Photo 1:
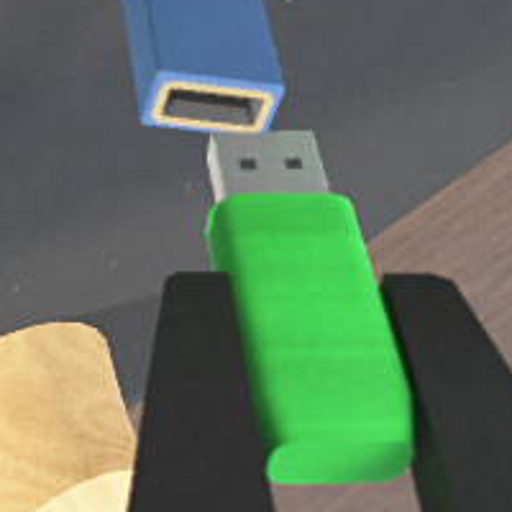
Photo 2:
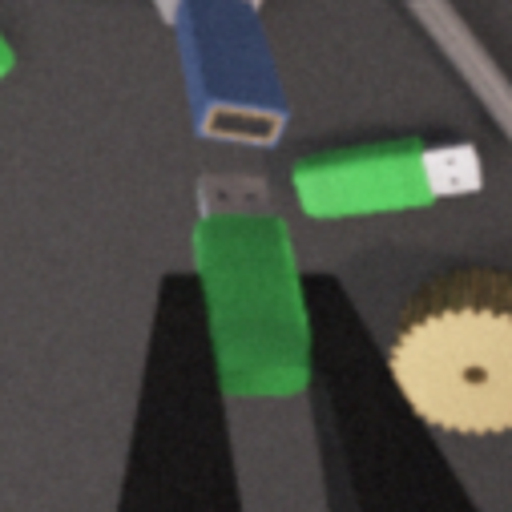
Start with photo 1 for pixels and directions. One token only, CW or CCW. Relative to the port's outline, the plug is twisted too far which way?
CCW
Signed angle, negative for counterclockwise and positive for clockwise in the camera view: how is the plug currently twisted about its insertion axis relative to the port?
-9°
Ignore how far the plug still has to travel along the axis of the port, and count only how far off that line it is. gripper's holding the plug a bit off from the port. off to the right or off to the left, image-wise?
to the right
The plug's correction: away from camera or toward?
Away from the camera.
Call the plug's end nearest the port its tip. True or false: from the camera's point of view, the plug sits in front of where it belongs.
True
